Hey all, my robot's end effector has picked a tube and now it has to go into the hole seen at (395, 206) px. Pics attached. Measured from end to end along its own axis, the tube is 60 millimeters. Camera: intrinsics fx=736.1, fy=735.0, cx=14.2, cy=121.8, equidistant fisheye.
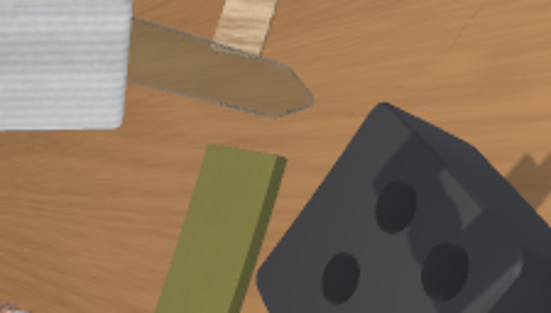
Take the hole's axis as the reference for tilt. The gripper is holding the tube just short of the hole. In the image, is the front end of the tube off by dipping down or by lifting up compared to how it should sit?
up

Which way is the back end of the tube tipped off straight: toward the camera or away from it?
The back end is tipped toward the camera.

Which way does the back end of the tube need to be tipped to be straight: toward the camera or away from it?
The back end needs to be tipped away from the camera.

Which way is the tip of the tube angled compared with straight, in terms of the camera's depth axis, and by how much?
Away from the camera, 9°

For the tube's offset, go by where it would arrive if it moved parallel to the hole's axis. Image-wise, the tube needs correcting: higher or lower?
Lower

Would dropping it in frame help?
Yes
